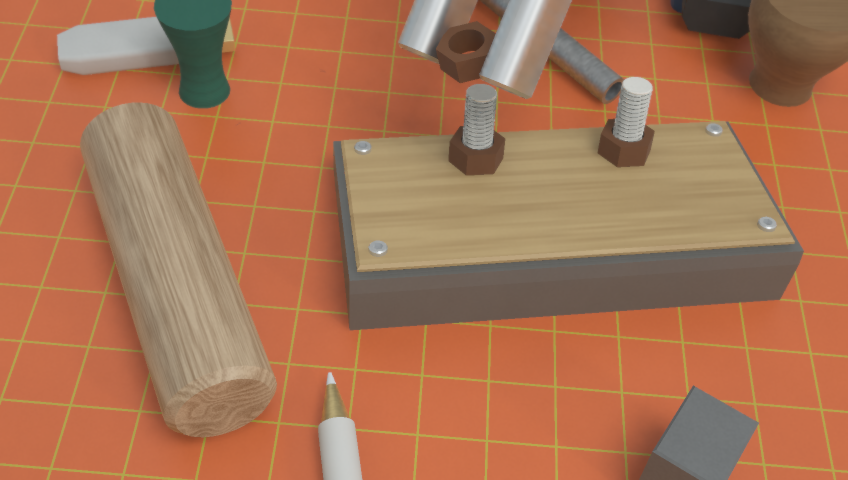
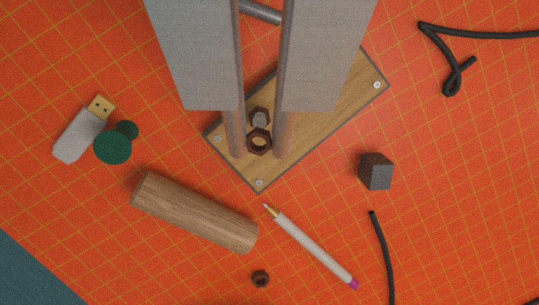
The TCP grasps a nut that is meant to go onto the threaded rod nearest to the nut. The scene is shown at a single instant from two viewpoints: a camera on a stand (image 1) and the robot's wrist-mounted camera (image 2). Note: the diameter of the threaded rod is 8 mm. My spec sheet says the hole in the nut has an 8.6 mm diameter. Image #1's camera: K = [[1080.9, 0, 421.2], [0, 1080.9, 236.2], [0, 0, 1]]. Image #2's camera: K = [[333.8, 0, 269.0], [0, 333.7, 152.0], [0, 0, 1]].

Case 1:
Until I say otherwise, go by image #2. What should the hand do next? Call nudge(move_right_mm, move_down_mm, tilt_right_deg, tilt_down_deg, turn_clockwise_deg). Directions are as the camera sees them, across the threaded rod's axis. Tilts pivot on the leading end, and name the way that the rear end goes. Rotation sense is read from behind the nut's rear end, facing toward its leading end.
nudge(0.0, -6.8, 6, -14, 0)
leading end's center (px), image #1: (470, 63)
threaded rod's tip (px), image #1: (481, 91)
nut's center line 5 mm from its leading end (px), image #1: (467, 47)
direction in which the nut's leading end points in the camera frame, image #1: [0.19, 0.63, 0.76]
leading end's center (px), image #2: (259, 138)
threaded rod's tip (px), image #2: (259, 122)
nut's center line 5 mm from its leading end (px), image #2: (258, 142)
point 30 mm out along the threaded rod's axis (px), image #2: (259, 132)
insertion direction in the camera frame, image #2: [-0.03, -0.25, 0.97]
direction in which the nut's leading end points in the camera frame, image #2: [0.07, -0.48, 0.87]
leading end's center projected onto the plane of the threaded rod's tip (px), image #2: (259, 134)
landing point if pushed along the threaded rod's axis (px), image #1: (467, 104)
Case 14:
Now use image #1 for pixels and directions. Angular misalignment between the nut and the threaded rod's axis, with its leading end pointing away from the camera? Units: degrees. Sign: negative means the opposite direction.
10.0
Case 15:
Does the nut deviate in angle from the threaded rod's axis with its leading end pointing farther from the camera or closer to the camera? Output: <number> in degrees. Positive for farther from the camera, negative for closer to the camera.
10.0
